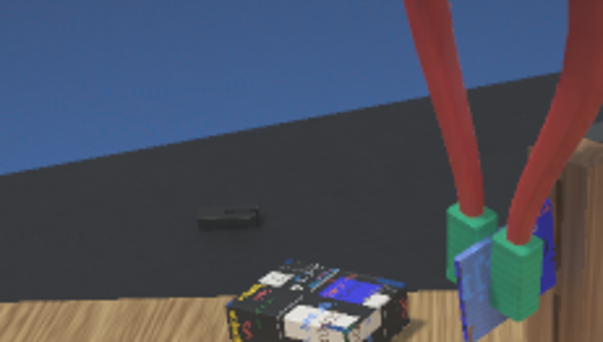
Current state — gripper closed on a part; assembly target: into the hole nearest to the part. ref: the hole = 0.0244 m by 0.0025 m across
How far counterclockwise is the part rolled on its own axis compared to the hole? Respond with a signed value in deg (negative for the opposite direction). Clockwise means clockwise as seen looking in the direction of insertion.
-3.1
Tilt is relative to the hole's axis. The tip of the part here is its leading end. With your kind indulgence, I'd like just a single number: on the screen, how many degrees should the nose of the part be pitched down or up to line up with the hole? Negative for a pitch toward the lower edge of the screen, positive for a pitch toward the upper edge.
-10.1°
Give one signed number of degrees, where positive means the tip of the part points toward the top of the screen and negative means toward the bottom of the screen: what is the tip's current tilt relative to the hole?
10.1
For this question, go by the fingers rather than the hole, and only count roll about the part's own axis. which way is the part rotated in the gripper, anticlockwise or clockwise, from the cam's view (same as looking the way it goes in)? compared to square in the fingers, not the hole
anticlockwise
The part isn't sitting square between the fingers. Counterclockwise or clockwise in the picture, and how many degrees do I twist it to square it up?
Clockwise, 8.4°
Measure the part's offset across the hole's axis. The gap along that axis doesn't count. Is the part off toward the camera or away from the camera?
away from the camera
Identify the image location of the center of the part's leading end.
x=551, y=242
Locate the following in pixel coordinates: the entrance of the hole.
x=557, y=229
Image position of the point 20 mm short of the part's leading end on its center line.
x=496, y=279
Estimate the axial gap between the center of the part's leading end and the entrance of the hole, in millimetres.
1.9
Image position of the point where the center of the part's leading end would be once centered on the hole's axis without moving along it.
x=551, y=231
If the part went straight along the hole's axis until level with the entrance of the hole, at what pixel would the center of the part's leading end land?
x=556, y=239
